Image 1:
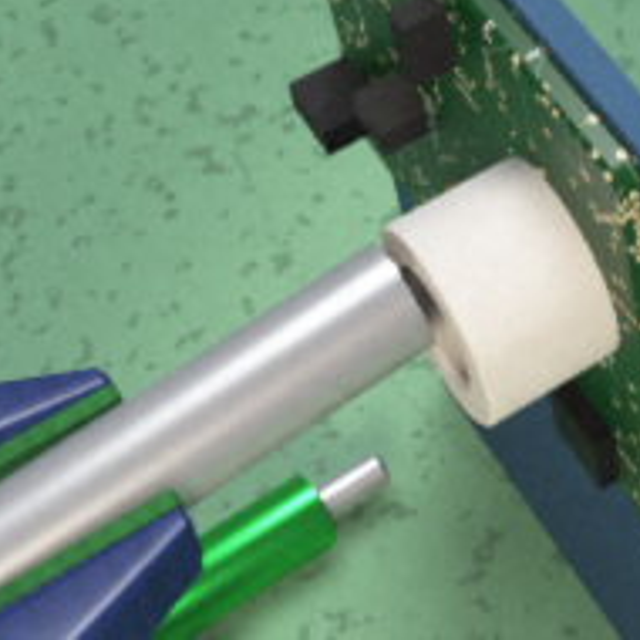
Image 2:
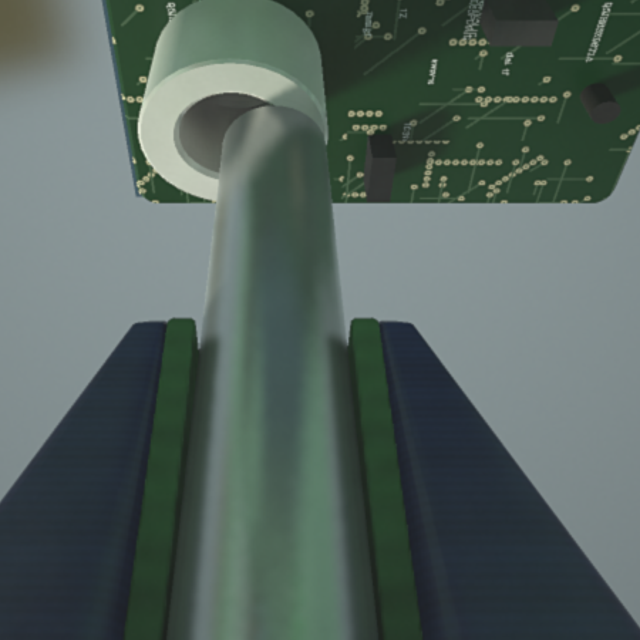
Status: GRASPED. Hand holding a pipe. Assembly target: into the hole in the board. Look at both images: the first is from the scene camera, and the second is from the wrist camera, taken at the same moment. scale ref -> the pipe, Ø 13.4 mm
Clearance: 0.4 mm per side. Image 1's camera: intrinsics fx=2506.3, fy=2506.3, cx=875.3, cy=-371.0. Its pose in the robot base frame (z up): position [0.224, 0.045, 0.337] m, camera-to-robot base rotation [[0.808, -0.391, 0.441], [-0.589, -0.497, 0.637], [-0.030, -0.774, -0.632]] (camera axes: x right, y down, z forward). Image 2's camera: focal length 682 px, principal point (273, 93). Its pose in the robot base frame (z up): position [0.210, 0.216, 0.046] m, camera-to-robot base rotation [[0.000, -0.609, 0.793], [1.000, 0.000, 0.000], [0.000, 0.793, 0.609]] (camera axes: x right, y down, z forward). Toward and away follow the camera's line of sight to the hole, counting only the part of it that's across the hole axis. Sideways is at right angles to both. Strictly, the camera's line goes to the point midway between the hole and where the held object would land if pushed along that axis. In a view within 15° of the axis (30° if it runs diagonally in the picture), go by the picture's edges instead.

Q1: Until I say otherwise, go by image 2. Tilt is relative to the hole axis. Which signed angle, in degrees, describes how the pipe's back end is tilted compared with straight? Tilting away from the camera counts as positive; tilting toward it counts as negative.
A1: -6.0°
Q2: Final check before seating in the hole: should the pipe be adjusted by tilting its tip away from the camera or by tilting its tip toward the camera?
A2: It should be adjusted by tilting its tip 6.0° toward the camera.
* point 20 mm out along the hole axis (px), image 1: (268, 423)
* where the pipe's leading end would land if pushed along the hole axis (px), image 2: (274, 144)
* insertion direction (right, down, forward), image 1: [0.81, -0.39, 0.44]
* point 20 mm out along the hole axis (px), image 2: (224, 263)
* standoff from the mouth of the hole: 0.8 mm
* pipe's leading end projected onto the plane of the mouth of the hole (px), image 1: (410, 289)
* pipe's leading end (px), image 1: (403, 293)
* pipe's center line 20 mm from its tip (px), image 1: (242, 398)
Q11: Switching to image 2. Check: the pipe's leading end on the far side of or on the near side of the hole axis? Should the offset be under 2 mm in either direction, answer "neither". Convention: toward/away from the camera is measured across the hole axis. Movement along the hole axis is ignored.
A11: neither
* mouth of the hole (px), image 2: (233, 138)
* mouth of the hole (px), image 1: (434, 327)
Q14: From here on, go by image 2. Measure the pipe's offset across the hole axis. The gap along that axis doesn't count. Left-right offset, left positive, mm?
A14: -5.4 mm
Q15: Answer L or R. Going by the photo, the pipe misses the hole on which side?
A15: R
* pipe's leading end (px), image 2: (274, 149)
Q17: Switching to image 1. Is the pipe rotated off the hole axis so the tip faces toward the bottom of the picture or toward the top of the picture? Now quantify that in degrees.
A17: 3.7° up
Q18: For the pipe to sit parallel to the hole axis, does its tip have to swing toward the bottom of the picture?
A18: yes
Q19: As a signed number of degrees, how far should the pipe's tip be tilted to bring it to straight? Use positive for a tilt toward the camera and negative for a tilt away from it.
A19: -4.7°
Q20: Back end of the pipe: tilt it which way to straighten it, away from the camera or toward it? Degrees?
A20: Toward the camera, 4.7°
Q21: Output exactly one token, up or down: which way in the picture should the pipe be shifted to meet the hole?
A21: down
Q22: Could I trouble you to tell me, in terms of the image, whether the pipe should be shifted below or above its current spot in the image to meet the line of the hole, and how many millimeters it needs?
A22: Below, 4.9 mm
